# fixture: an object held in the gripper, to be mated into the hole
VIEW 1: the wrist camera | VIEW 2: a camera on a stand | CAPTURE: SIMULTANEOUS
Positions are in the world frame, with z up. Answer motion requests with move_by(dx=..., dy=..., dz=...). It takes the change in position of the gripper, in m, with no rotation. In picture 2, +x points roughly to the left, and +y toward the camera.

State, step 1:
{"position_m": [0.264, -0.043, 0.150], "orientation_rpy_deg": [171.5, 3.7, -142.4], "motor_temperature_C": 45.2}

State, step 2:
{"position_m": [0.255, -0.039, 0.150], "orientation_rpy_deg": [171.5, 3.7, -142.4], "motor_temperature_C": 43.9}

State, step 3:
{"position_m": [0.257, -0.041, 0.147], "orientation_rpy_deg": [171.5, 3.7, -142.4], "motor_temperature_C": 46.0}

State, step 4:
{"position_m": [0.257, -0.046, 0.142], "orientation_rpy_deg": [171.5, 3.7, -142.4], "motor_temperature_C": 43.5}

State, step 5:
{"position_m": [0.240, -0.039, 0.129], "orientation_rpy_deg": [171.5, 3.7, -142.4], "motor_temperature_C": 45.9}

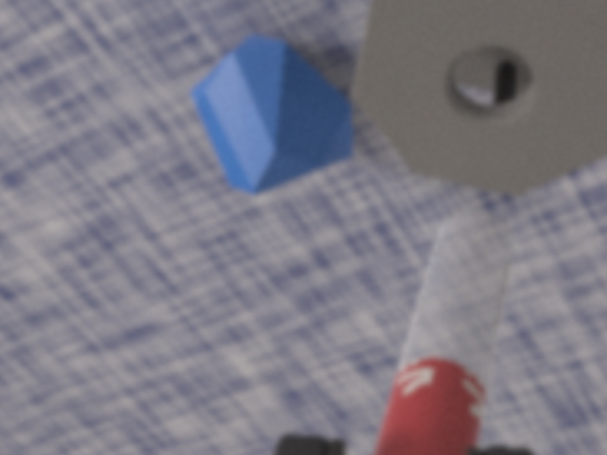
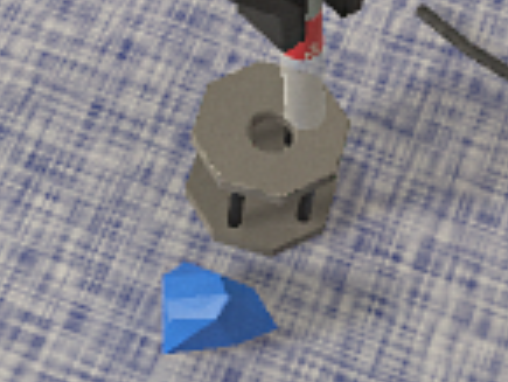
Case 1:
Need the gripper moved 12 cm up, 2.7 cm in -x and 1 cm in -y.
move_by(dx=-0.027, dy=-0.010, dz=0.120)
